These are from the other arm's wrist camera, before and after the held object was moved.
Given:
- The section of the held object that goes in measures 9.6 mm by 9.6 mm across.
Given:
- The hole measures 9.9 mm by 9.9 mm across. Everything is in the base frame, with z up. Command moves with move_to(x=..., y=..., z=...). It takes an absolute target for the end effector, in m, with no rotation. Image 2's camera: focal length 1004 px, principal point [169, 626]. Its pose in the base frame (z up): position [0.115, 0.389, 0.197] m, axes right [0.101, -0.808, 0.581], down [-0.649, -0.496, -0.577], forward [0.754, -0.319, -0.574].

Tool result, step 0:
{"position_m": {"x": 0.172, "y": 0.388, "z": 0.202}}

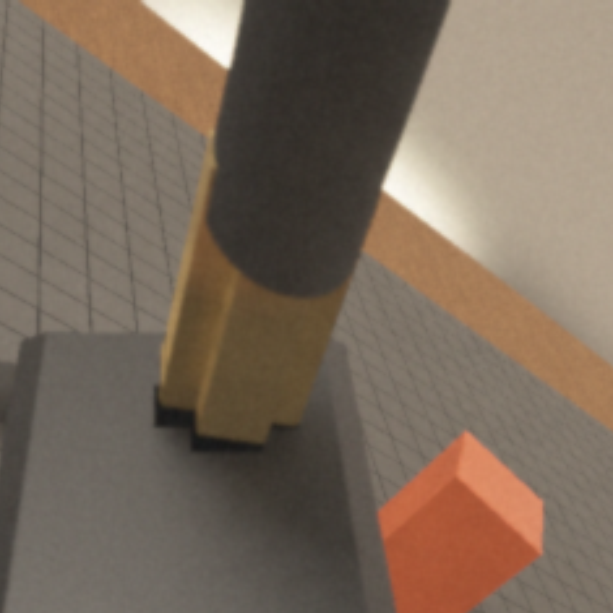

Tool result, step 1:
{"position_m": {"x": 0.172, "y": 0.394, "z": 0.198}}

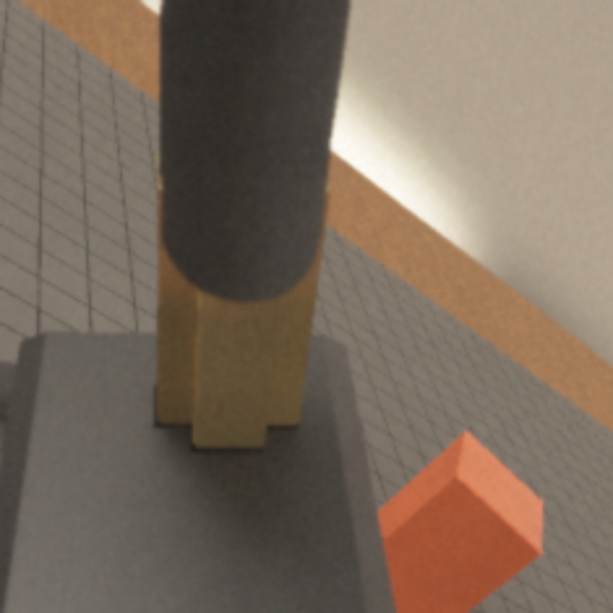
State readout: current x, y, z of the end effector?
{"x": 0.172, "y": 0.394, "z": 0.198}
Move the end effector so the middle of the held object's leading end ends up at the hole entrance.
move_to(x=0.172, y=0.394, z=0.198)
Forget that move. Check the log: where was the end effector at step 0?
{"x": 0.172, "y": 0.388, "z": 0.202}
